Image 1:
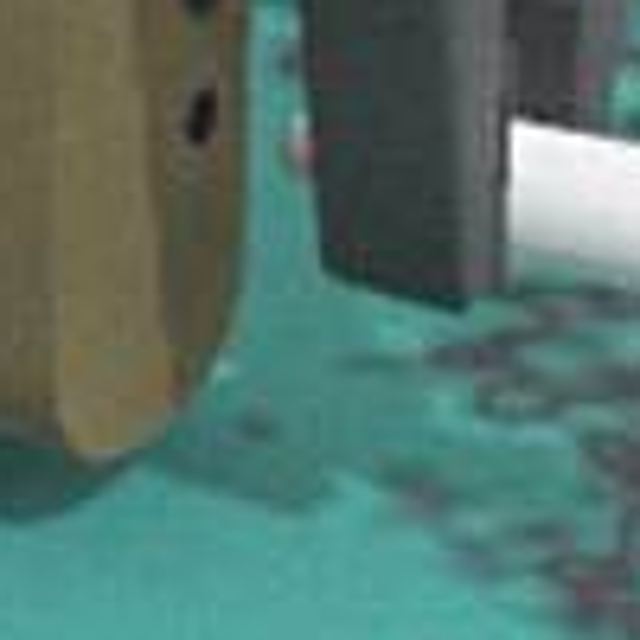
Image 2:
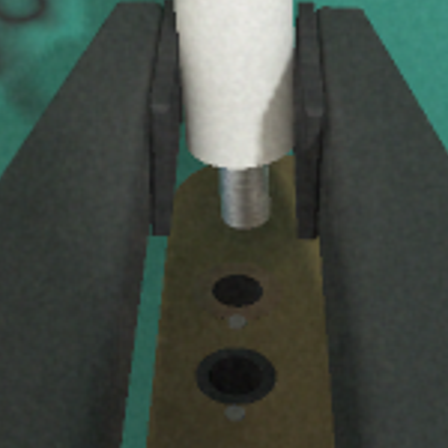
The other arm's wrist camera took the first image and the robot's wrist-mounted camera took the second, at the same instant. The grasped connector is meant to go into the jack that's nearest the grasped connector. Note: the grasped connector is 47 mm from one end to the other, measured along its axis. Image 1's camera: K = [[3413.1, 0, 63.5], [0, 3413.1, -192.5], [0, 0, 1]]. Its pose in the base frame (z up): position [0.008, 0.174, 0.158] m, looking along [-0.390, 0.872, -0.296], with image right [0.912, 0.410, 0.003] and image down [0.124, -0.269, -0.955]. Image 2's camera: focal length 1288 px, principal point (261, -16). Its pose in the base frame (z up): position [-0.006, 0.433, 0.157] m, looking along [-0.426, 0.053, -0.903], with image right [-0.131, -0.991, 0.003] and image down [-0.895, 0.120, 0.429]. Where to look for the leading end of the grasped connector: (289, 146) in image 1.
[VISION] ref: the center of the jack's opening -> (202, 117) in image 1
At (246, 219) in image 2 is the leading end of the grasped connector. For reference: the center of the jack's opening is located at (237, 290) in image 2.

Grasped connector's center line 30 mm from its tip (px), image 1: (601, 211)
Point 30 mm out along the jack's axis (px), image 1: (493, 190)
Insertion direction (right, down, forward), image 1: [-0.83, -0.17, 0.53]
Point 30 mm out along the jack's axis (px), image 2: (244, 64)
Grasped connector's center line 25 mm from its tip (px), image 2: (234, 23)
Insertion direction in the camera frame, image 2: [-0.03, 0.90, 0.43]
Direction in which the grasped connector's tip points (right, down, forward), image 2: [0.04, 0.90, 0.43]
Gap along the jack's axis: 9.8 mm
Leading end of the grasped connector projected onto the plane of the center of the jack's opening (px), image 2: (244, 289)
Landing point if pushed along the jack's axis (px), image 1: (198, 123)
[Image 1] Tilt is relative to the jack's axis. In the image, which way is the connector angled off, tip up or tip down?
Tip down
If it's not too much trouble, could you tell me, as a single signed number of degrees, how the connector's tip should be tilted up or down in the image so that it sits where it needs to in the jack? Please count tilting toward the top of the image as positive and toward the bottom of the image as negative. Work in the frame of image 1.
+2°
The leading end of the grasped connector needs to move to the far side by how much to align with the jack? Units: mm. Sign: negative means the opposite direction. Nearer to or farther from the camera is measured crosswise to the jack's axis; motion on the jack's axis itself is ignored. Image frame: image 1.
0.5
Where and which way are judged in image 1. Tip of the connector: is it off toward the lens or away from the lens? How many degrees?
Toward the lens, 4°
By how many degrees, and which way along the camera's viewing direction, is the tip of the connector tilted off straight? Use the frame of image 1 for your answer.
4° toward the camera
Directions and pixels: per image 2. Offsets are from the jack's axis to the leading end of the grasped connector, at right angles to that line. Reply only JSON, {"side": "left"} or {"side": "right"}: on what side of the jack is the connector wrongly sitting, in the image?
{"side": "right"}
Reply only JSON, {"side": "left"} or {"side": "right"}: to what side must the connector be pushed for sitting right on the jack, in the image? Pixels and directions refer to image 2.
{"side": "left"}
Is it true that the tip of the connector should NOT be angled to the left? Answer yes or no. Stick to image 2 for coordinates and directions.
no
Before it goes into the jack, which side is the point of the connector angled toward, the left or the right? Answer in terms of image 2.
It's angled toward the right.
